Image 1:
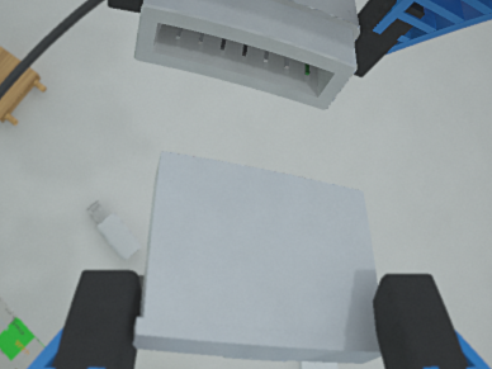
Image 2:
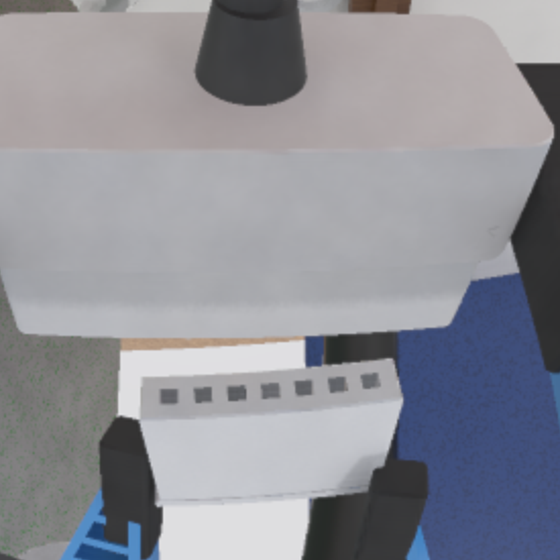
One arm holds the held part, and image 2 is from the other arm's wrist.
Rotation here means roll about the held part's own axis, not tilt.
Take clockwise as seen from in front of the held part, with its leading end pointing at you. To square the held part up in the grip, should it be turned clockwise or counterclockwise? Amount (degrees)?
Clockwise, 15.5°
